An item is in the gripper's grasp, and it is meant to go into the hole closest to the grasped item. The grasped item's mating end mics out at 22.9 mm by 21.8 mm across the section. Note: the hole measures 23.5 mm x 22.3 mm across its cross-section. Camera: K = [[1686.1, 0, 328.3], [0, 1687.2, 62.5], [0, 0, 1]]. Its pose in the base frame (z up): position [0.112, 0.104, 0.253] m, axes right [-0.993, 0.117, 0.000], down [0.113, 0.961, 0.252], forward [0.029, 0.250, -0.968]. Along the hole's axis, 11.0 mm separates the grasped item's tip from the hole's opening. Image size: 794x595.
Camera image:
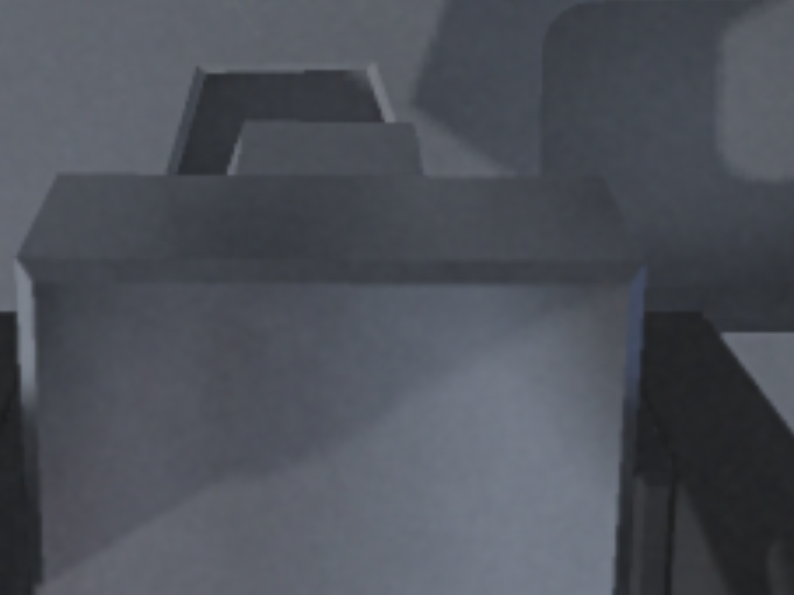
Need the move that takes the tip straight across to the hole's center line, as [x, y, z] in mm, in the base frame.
[3.5, -1.0, 0.0]
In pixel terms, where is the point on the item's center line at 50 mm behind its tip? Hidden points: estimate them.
(328, 533)
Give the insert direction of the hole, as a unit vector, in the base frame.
[0.00, 0.00, -1.00]
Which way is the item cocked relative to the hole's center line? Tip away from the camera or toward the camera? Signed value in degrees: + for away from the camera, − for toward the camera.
0
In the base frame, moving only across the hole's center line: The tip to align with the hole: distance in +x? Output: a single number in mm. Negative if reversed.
3.5
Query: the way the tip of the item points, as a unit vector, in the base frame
[0.00, 0.00, -1.00]
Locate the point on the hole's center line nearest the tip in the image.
(286, 220)
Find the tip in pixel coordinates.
(328, 227)
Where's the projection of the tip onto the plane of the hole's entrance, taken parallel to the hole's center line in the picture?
(328, 186)
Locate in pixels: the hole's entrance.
(289, 179)
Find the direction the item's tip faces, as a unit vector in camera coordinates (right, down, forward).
[0.00, -0.25, 0.97]
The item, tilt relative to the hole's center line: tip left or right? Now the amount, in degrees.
0 degrees
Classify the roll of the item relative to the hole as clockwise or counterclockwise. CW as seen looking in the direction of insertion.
clockwise
